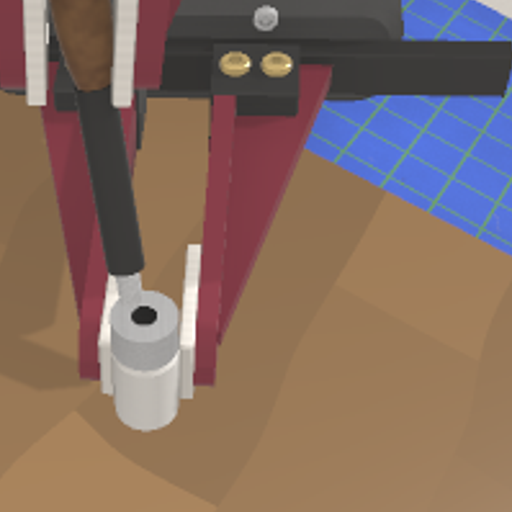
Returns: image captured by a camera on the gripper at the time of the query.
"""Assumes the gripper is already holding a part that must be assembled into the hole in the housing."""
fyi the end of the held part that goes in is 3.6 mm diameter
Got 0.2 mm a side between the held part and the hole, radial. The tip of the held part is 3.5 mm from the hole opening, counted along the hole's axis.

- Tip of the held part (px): (131, 300)
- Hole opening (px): (144, 315)
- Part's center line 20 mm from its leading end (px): (110, 179)
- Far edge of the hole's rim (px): (143, 306)
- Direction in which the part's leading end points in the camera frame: [0.18, 0.82, 0.54]
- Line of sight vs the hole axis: 41°
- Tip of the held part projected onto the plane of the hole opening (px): (132, 316)
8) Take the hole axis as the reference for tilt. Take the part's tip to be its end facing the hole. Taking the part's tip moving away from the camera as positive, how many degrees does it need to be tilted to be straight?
17°
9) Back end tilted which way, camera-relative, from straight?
Away from the camera.
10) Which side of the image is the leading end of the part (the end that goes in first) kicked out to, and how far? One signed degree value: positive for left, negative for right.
-7°
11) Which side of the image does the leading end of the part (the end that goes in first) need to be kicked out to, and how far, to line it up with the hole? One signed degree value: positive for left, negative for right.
7°
